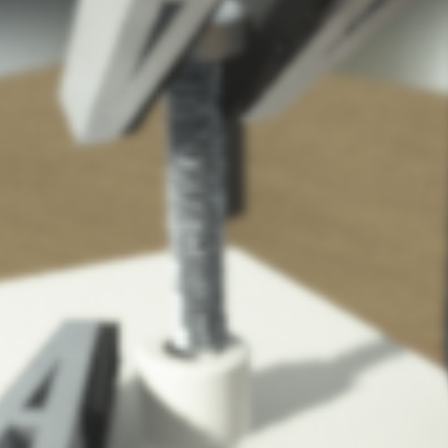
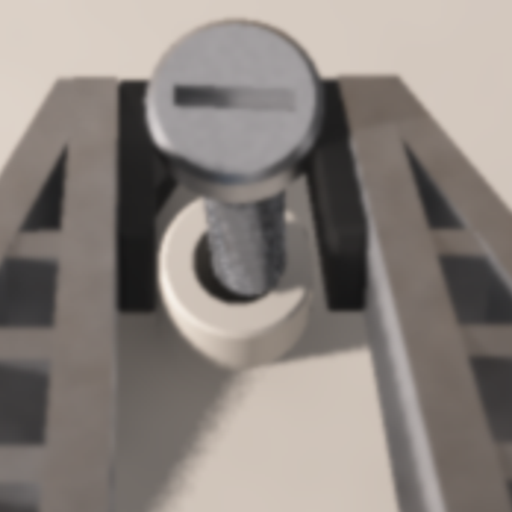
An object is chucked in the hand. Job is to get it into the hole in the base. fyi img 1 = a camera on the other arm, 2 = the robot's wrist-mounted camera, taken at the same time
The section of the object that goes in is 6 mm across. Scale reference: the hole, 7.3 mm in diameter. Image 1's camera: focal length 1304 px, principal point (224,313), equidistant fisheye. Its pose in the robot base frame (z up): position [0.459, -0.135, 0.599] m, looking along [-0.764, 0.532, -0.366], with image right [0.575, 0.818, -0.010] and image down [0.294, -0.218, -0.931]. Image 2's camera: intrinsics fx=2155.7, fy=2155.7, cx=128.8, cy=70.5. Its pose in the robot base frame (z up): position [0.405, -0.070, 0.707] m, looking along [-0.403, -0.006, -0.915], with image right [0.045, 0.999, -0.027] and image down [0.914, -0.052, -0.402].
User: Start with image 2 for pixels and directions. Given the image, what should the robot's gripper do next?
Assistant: Tilt the object's tail end 3 degrees right and 3 degrees away from the camera, pivoting on its lower end. Shift the object 1 mm left. Then push it straight in.
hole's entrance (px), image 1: (193,347)
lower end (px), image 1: (201,342)
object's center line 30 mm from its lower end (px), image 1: (190,73)
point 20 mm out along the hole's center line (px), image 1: (190,168)
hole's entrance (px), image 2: (237,261)
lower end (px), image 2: (250,260)
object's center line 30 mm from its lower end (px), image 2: (238,133)
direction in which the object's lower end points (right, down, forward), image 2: [0.08, 0.36, 0.93]
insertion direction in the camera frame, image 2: [0.03, 0.40, 0.92]
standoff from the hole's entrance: 0 mm
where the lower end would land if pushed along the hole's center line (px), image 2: (250,262)
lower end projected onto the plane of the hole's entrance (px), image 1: (202,345)
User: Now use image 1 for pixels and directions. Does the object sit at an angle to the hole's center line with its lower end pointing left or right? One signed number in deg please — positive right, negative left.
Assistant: +1
